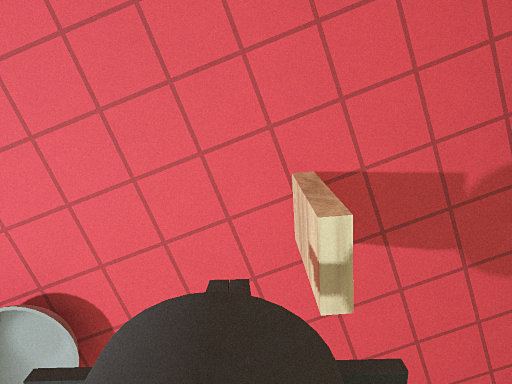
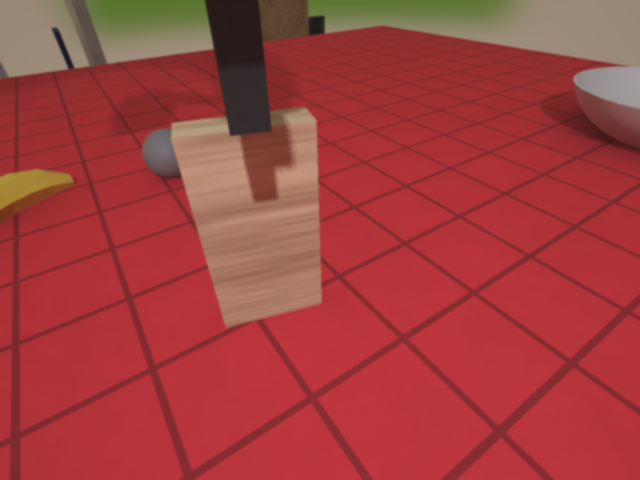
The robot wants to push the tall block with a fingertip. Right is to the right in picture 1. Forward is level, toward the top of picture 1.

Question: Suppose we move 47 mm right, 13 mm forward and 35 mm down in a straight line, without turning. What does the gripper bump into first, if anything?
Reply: The tall block
